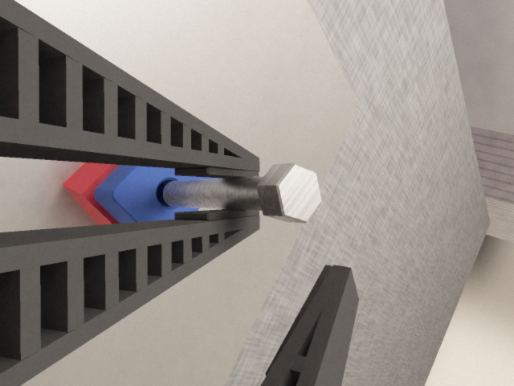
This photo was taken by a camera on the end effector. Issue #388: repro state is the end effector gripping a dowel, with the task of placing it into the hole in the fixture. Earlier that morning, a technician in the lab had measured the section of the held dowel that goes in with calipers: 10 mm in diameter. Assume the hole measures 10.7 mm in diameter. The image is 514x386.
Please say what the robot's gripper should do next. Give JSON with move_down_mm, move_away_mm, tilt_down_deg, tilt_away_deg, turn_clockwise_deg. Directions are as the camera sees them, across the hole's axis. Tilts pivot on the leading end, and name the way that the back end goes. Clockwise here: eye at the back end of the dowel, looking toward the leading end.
{"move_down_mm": -0.2, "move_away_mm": -0.1, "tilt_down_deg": 0, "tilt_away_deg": 0, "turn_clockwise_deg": 0}
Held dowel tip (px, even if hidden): (174, 193)
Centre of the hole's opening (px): (170, 193)
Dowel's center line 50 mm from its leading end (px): (248, 193)
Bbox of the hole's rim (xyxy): [157, 179, 182, 207]
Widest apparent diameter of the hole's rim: 27 px
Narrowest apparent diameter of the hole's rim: 25 px
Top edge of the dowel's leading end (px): (173, 182)
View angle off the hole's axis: 26°
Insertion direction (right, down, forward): [-0.59, 0.00, 0.80]
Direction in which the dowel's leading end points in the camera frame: [-0.59, 0.00, 0.80]
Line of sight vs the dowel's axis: 26°
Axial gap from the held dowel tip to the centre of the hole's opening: 3.1 mm
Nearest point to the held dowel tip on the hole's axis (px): (173, 193)
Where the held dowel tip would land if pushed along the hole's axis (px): (170, 193)
